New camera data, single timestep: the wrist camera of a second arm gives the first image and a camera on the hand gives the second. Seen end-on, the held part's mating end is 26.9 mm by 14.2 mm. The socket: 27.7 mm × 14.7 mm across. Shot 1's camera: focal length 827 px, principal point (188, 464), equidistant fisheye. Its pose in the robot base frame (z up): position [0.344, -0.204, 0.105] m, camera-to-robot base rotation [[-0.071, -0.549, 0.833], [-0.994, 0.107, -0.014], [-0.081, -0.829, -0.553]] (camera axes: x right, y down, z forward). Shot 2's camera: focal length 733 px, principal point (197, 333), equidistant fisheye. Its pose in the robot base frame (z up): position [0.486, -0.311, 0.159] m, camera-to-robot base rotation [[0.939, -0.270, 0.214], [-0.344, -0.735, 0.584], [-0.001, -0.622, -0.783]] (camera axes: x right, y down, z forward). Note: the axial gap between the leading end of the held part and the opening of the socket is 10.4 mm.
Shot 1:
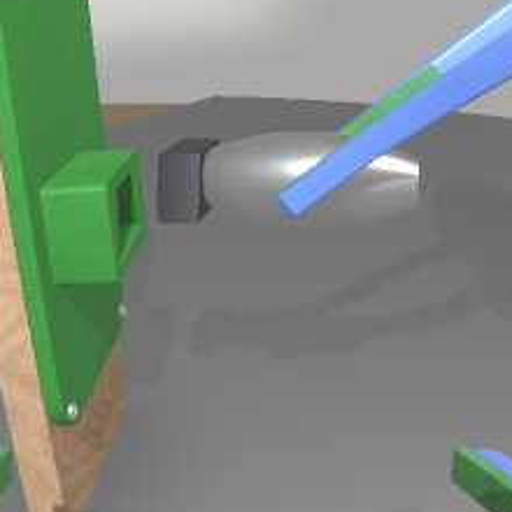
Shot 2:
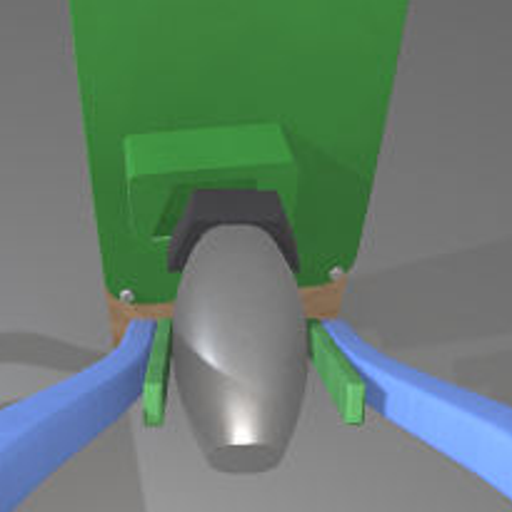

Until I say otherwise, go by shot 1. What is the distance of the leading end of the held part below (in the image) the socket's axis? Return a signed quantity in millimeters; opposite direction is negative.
-8
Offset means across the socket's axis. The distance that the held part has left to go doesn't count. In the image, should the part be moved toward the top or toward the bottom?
Bottom
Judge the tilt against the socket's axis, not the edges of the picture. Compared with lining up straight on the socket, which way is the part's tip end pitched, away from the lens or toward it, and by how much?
Away from the lens, 8°
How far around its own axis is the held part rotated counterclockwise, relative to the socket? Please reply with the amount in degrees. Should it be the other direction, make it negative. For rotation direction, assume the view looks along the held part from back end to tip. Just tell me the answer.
0
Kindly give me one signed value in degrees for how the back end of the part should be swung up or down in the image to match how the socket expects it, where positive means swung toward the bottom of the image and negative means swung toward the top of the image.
-3°
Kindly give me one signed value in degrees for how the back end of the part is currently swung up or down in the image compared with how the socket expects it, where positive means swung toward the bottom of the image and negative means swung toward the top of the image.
+3°
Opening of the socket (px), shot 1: (128, 211)
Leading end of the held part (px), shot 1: (171, 176)
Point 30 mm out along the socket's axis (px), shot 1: (258, 206)
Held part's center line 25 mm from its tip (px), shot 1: (279, 177)
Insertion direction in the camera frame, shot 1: [-0.99, -0.01, 0.15]
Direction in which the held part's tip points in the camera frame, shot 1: [-0.96, -0.09, 0.27]
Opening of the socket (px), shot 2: (214, 208)
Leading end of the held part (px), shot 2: (233, 214)
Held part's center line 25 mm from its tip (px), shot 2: (238, 308)
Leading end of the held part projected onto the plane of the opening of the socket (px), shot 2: (224, 182)
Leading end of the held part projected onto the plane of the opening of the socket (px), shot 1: (126, 178)
